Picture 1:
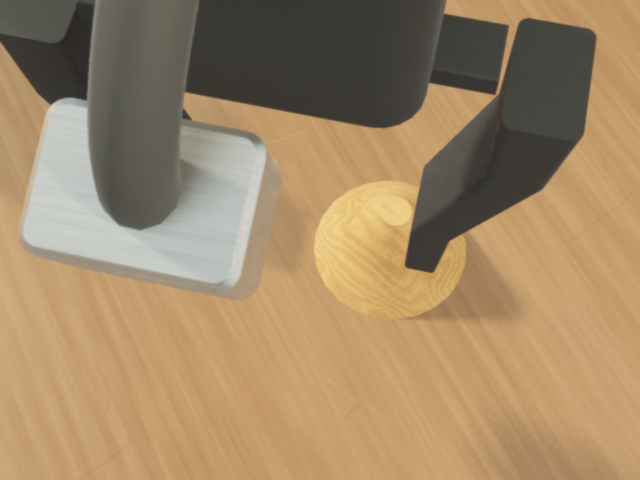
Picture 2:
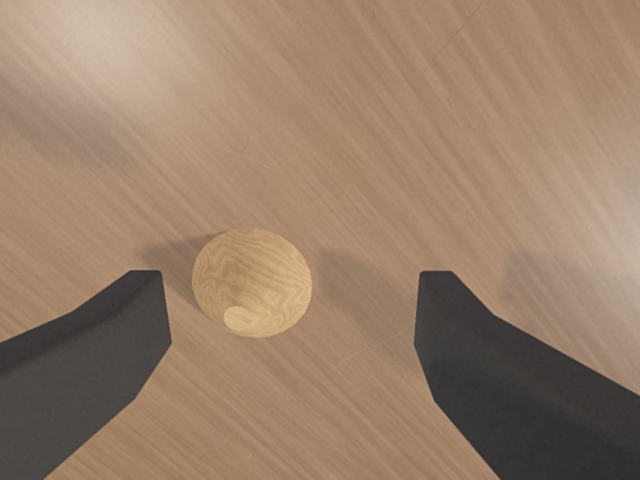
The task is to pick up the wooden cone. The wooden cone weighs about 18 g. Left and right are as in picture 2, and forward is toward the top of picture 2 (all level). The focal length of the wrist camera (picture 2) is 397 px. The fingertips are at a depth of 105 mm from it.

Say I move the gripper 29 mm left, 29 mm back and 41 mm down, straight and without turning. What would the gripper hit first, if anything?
Nothing

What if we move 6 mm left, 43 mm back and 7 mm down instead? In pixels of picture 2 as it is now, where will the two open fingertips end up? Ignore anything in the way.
[172, 418] and [380, 420]

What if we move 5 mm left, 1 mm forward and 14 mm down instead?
[167, 284] and [389, 284]

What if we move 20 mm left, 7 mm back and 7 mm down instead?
[110, 317] and [338, 319]

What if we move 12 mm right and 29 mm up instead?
[171, 381] and [509, 384]

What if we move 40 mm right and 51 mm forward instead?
[316, 107] and [617, 105]
